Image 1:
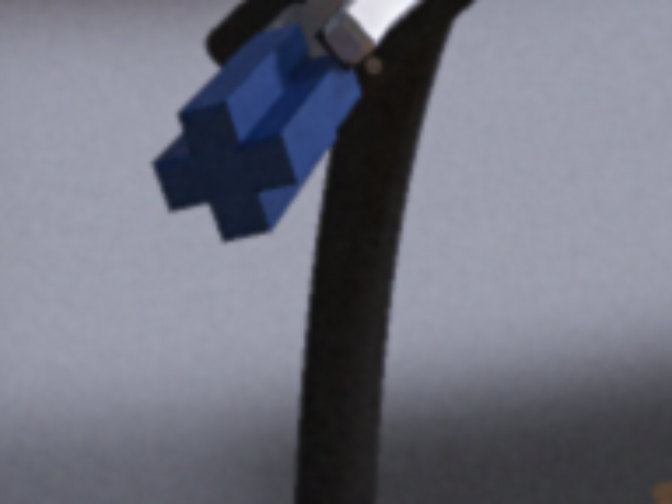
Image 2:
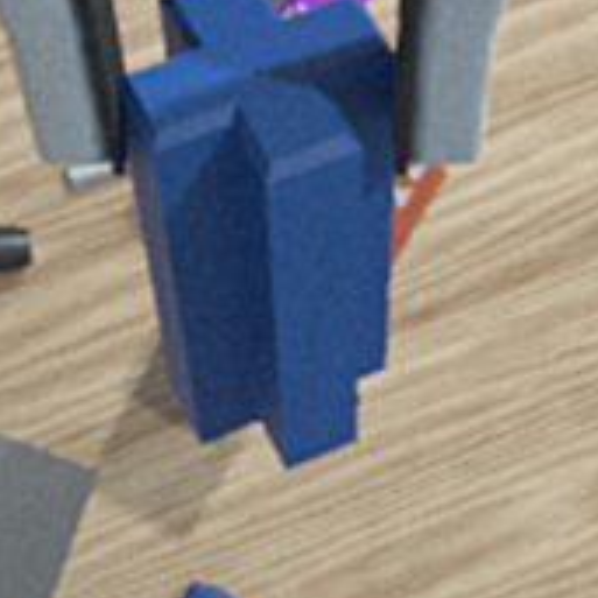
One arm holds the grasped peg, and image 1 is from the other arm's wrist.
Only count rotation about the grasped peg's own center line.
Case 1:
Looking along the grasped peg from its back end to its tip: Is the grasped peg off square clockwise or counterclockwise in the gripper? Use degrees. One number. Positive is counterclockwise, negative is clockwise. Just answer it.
26
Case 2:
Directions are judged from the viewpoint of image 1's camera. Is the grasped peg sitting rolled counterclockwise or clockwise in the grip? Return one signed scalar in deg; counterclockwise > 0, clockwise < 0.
-26
